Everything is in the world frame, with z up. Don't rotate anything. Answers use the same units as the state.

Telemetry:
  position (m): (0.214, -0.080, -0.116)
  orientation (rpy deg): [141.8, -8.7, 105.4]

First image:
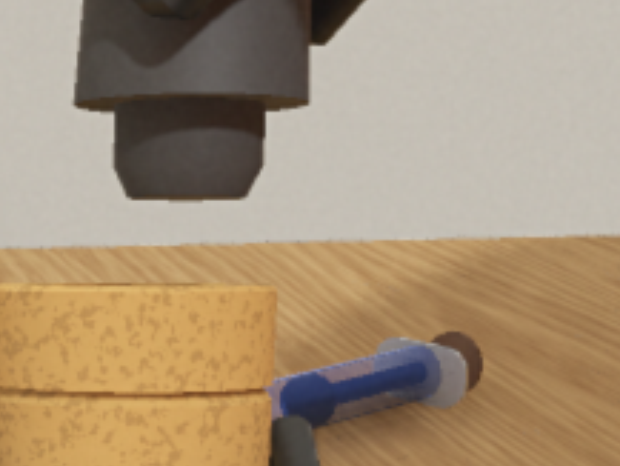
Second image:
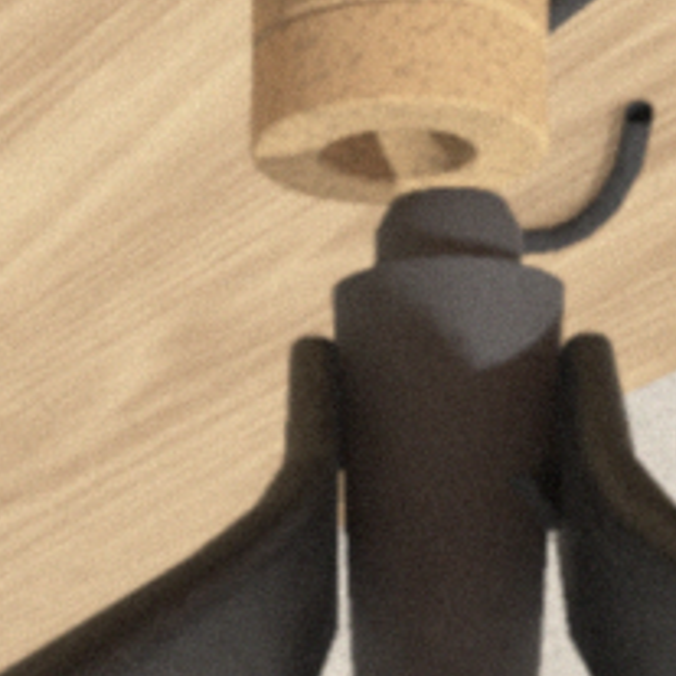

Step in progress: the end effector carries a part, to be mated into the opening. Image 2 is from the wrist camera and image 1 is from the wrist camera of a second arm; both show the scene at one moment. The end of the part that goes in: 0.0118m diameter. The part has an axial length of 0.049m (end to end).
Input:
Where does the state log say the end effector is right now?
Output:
(0.214, -0.080, -0.116)
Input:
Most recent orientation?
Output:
[141.8, -8.7, 105.4]
